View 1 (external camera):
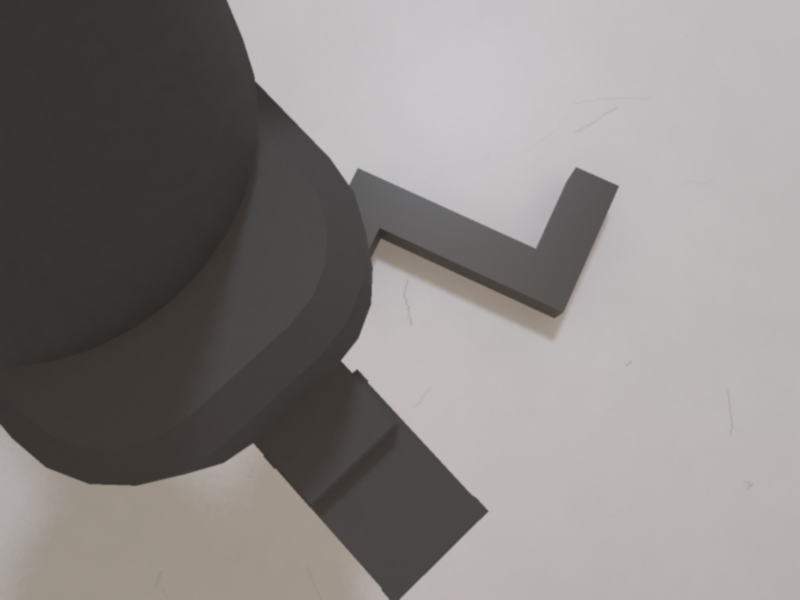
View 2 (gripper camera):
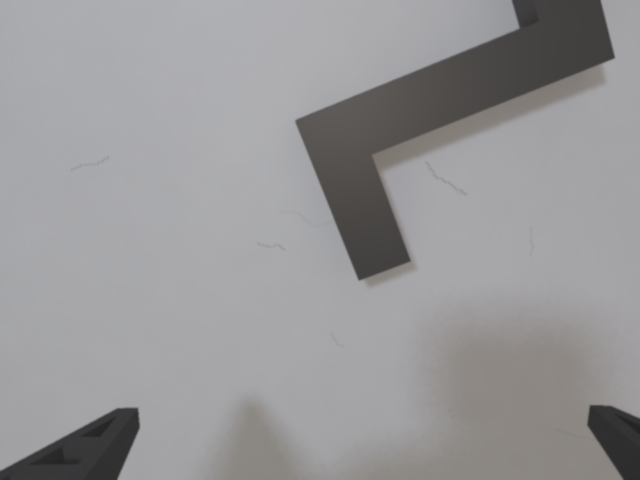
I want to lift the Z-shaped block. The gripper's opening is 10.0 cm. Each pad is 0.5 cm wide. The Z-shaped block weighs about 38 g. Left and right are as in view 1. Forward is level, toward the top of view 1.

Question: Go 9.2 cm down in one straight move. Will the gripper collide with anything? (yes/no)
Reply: yes
